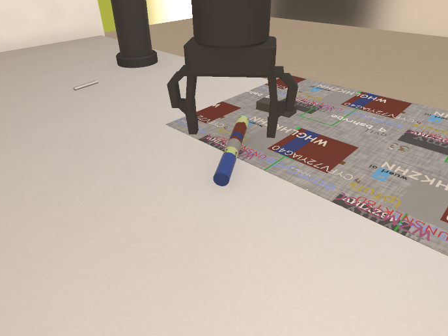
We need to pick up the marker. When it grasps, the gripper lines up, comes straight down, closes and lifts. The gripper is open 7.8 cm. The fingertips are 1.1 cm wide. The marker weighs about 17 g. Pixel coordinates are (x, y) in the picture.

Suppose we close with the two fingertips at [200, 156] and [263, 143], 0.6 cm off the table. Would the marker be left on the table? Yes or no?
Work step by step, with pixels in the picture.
Way in: clear.
The fingers overlap it by 1.0 cm from their tips.
Width at the pads: 2.4 cm
Once gripped, the pads press on it head-on.
Weight: about 17 g
Center of mass: [233, 145], 0.6 cm horizontally from the middle of where it's gripped
The pads can hold that.
Answer: No
